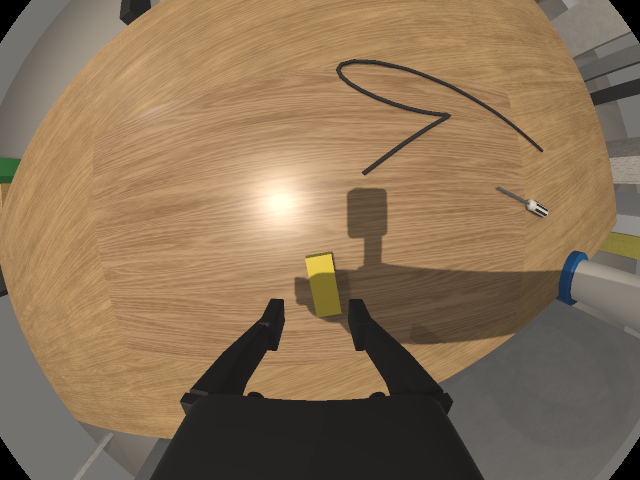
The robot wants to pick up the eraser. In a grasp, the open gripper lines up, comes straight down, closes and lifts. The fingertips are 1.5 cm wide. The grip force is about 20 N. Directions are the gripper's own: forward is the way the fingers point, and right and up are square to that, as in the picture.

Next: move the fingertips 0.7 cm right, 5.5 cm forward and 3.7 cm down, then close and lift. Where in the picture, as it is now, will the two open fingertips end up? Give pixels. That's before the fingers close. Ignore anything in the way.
(301, 322) and (346, 321)

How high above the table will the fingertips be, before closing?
0.9 cm

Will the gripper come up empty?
Yes.

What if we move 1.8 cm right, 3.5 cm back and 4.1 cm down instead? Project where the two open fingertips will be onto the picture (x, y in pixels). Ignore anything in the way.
(310, 391) and (378, 388)

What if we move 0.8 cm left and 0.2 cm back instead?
(272, 311) and (336, 312)
